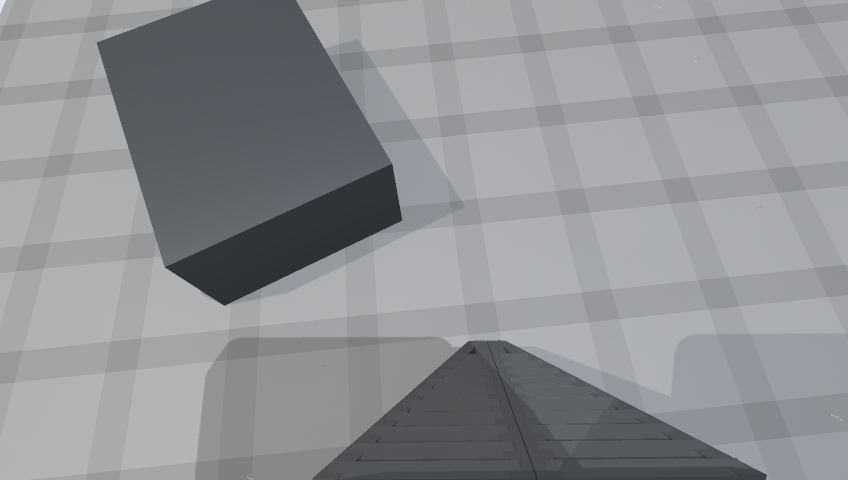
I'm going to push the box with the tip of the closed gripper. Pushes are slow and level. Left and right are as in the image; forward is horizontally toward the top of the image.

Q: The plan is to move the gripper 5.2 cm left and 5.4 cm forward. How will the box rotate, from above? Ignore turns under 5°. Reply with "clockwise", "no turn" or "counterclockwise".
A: no turn
